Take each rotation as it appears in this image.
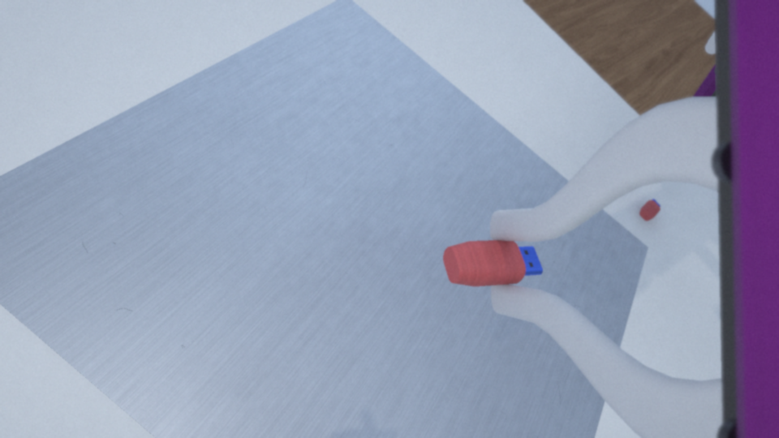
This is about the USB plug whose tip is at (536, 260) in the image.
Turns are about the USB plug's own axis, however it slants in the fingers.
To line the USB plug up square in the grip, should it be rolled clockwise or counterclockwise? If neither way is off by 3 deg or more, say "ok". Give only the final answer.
clockwise
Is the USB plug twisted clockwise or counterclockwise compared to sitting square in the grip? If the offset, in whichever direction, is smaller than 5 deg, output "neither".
counterclockwise
